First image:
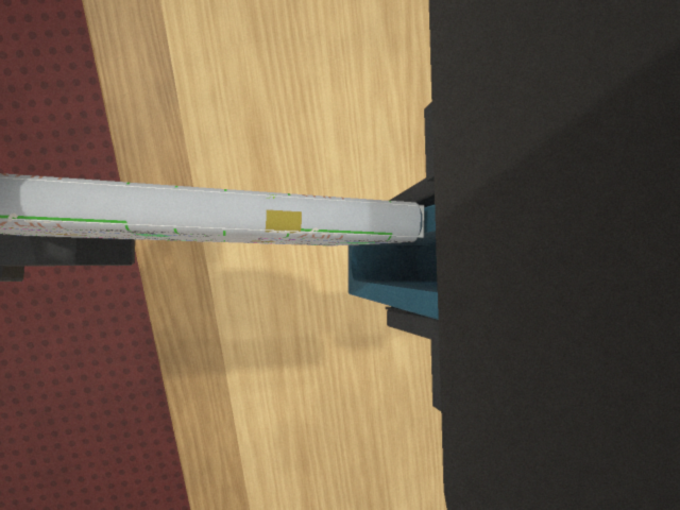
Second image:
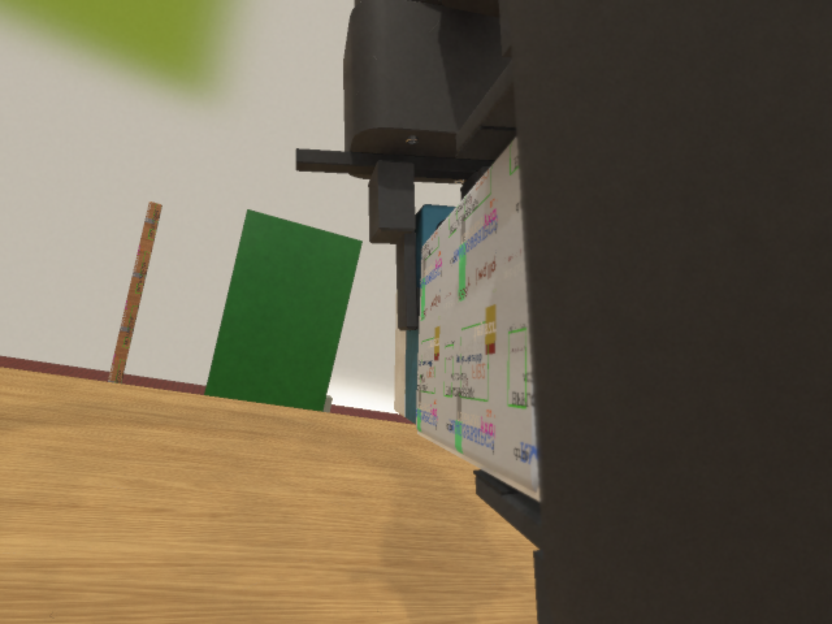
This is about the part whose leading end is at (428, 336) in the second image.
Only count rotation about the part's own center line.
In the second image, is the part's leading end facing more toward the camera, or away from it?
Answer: Away

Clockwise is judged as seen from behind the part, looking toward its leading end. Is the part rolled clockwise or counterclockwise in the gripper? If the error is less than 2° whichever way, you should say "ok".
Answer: Clockwise

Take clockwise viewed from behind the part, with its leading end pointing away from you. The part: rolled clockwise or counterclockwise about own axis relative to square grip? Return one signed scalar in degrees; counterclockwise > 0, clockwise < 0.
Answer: -6

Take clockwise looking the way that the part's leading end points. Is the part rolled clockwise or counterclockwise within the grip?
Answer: Clockwise
